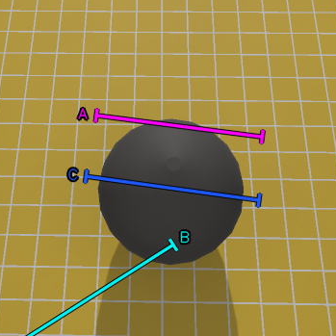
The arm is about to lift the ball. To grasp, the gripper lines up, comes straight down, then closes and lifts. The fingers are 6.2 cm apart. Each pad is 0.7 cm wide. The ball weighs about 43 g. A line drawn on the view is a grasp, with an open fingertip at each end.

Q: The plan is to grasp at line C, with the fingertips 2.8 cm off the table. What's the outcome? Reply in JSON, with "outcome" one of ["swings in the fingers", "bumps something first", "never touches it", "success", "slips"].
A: {"outcome": "success"}
